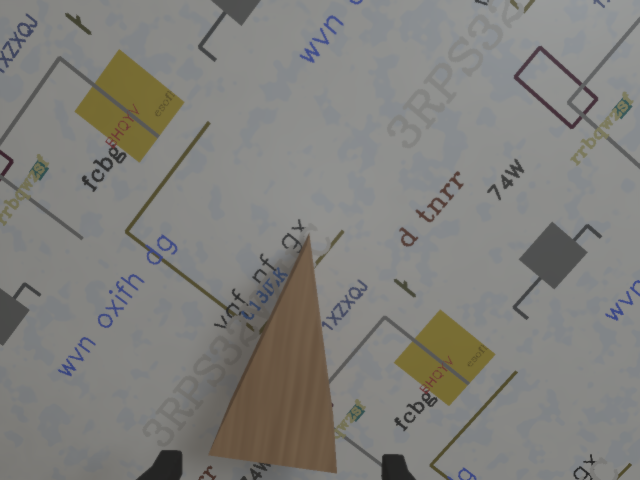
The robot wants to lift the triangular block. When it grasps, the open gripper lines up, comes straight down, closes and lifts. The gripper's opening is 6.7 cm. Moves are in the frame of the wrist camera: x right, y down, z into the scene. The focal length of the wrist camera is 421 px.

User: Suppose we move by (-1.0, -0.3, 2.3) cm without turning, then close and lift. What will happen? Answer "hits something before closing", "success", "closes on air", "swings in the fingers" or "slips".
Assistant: success

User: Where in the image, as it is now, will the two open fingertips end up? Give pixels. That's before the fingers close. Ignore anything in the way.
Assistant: (176, 424) and (347, 428)
